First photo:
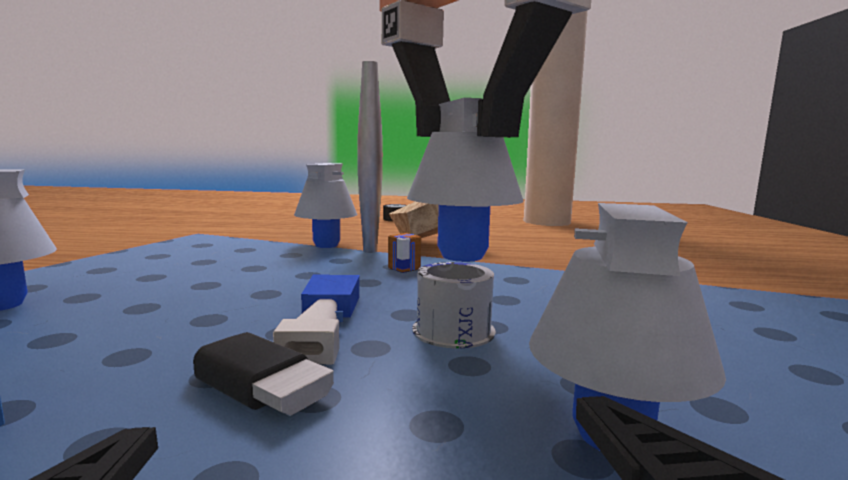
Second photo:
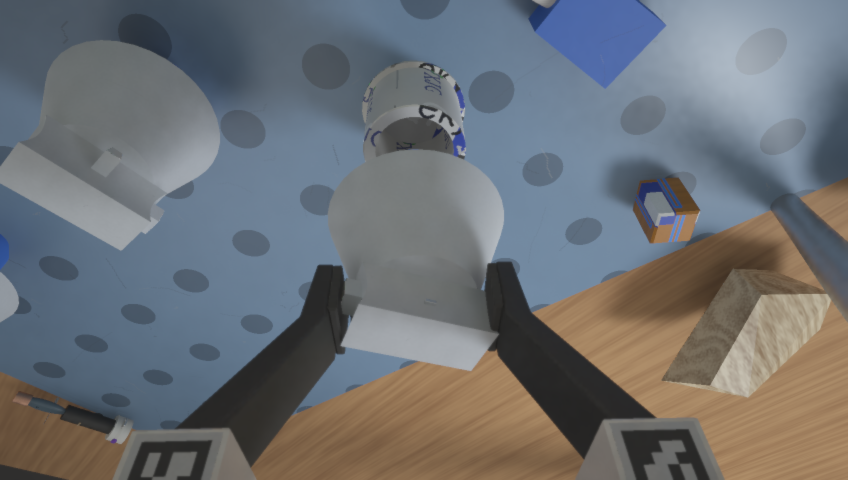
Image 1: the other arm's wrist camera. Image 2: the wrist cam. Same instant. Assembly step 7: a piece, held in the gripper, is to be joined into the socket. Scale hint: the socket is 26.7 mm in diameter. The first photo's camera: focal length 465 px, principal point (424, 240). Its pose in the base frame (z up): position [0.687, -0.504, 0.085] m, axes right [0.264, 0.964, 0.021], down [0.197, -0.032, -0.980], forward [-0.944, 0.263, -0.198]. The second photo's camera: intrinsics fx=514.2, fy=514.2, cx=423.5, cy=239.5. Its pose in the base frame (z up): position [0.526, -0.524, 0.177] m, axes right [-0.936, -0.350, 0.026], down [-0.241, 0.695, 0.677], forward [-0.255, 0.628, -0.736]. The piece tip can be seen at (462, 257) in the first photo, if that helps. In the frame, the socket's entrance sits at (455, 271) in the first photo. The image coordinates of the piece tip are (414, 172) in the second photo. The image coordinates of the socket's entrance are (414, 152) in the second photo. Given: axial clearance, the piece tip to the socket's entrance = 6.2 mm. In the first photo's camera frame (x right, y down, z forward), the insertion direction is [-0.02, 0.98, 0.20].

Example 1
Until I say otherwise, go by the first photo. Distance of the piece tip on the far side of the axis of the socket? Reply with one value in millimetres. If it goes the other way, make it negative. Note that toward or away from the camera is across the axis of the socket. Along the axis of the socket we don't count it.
2.5
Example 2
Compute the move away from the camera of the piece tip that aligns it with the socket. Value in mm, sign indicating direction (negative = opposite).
-2.5
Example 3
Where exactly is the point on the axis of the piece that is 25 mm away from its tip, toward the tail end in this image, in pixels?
(464, 202)
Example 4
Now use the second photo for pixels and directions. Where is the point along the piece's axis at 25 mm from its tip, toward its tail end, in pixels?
(416, 220)
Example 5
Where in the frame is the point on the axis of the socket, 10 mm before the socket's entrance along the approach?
(415, 169)
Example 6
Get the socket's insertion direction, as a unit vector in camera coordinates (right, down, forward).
[-0.03, -0.68, 0.74]
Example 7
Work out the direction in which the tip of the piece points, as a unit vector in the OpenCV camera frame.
[-0.03, -0.68, 0.74]
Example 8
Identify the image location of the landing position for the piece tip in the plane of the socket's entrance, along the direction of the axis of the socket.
(414, 161)
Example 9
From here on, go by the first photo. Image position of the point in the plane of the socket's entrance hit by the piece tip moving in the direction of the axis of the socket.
(462, 270)
